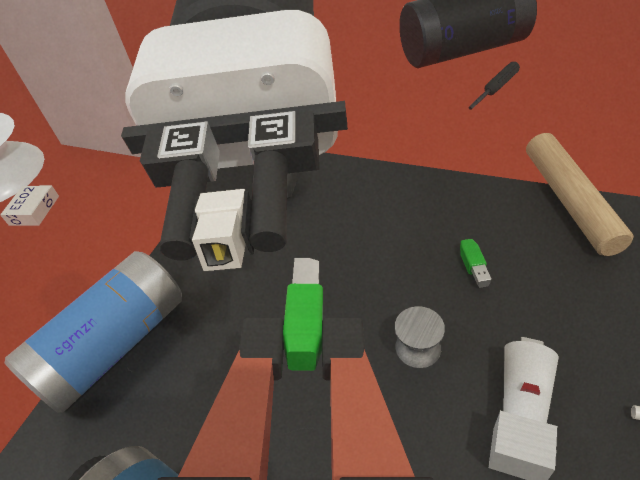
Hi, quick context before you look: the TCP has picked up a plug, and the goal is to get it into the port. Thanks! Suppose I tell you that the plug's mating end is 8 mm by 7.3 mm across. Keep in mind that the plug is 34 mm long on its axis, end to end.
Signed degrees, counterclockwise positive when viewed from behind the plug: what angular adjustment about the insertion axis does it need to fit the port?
+7
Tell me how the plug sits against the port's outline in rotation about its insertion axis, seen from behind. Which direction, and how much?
Clockwise, 7 degrees
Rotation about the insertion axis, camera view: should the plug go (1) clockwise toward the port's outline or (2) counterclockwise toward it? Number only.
2
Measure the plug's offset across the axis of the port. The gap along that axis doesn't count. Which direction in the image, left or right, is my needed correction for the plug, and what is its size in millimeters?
Left, 27.8 mm
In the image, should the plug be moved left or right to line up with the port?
Left
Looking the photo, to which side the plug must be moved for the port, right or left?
Left
